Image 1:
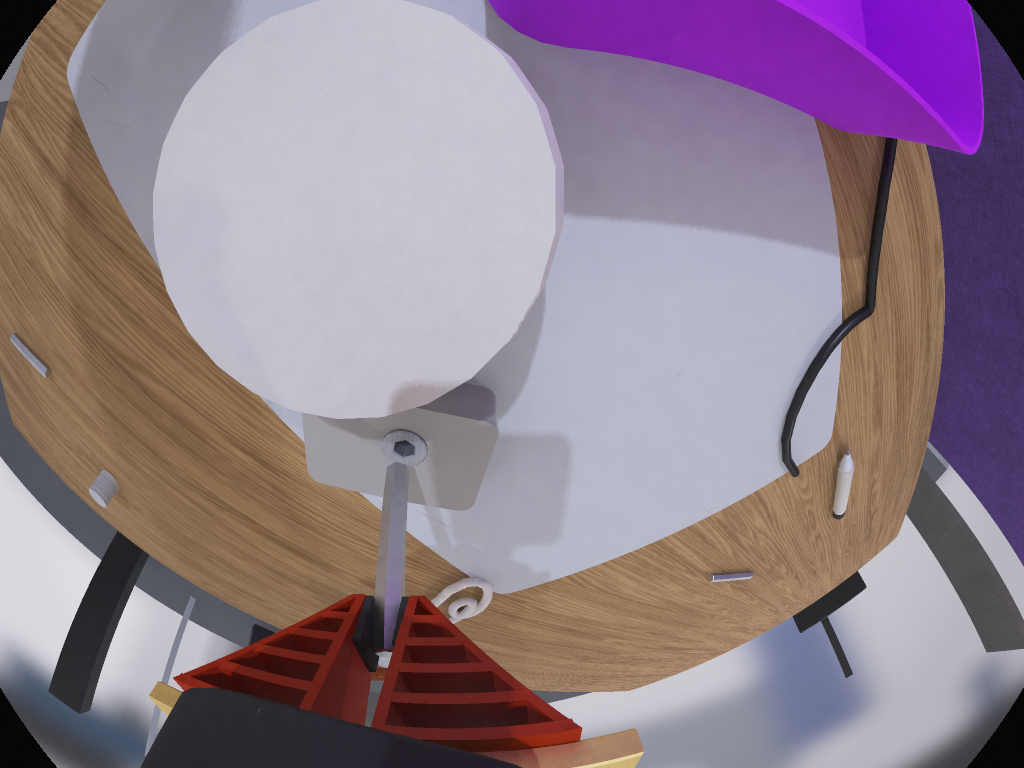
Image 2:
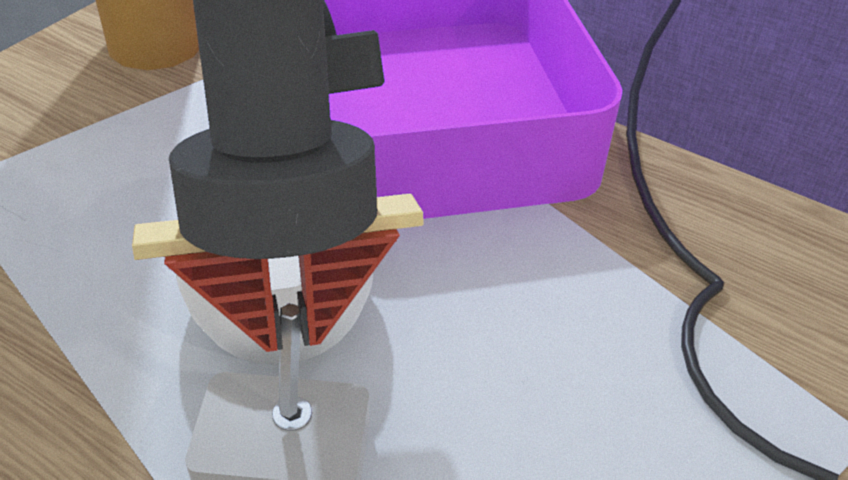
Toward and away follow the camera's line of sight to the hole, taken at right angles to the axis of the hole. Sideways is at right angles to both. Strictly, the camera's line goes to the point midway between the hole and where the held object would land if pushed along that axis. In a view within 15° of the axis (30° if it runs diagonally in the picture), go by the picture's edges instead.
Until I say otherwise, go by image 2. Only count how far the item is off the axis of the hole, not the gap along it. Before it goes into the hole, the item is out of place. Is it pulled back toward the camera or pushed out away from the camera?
Pulled back

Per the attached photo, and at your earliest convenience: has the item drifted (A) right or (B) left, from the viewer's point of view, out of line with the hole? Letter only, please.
B

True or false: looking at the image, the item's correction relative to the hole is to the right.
True

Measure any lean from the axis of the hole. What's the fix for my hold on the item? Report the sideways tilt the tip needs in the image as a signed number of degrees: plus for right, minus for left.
5°

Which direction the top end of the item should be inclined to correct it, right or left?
It should be inclined to the left.

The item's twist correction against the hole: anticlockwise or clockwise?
The twist correction is clockwise.

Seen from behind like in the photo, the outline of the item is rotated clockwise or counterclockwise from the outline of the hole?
counterclockwise
